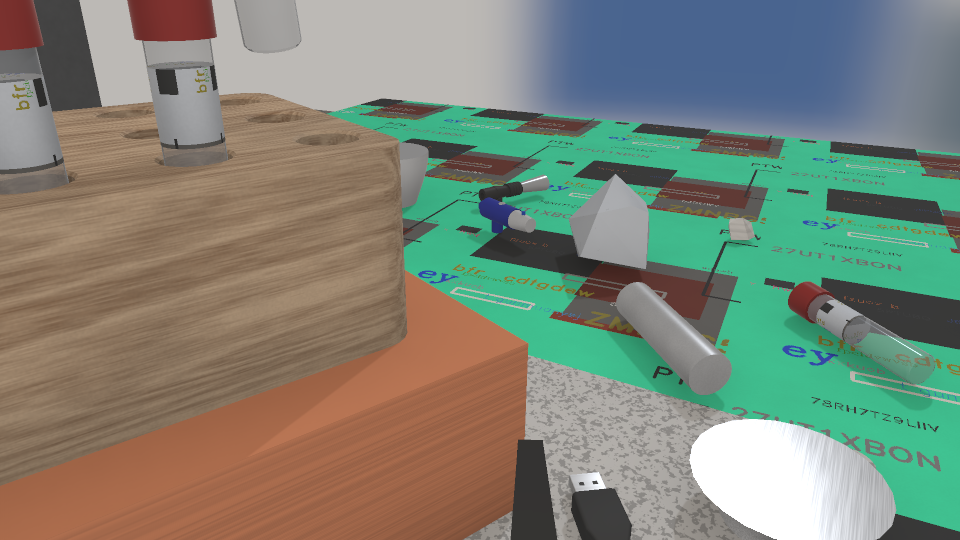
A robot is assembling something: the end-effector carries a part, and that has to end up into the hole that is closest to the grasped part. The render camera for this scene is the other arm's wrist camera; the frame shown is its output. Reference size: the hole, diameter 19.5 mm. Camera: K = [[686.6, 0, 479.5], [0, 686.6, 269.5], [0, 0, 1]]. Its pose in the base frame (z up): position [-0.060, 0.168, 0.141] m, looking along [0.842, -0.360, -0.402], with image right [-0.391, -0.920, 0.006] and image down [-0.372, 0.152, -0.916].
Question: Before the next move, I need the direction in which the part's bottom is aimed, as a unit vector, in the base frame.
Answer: [0.17, -0.10, -0.98]
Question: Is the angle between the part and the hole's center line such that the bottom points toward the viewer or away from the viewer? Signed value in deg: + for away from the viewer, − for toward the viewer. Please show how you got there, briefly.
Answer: If it were straight, the part would be seen about 85° from end-on
It's seen about 74° from end-on
Its top leans 85 - 74 = 11° toward the viewer, so its bottom points away from the viewer
Answer: +11
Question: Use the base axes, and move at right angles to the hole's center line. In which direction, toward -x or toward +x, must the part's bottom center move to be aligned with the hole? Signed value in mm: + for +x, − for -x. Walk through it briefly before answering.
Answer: Move to the right ≈ 13.2 mm, along [-0.15, -0.99, 0.00]
Move away from the viewer ≈ -1.5 mm, along [0.99, -0.15, 0.00]
x: 13.2 × -0.15 + -1.5 × 0.99 = -3.5 mm
Answer: -3.5
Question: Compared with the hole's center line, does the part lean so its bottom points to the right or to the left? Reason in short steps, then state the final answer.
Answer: Bottom at (273, 45)
10 mm back along its center line: (266, 10)
If it were straight, that would be at (269, 8)
The difference has a component of 2.5 px to the left
At about 3.62 px/mm, that's 2.5 / 3.62 = 0.7 mm
Its top leans asin(0.7 / 10) = 4° that way, so its bottom points to the right
Answer: Right
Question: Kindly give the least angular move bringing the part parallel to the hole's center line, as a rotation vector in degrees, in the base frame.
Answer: [6, 10, 0]
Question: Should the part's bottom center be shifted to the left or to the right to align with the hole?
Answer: Right
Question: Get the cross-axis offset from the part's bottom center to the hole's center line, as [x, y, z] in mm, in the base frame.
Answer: [-3.5, -12.8, 0.0]
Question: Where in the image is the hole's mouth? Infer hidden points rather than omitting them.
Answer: (327, 137)
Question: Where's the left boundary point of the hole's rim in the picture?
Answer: (295, 139)
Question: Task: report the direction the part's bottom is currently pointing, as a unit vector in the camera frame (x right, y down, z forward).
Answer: [0.02, 0.82, 0.58]
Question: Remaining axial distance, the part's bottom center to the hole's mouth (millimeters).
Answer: 27.7 mm
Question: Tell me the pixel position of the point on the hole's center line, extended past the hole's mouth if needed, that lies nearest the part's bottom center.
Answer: (319, 44)
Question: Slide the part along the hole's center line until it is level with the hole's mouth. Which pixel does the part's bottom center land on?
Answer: (283, 138)
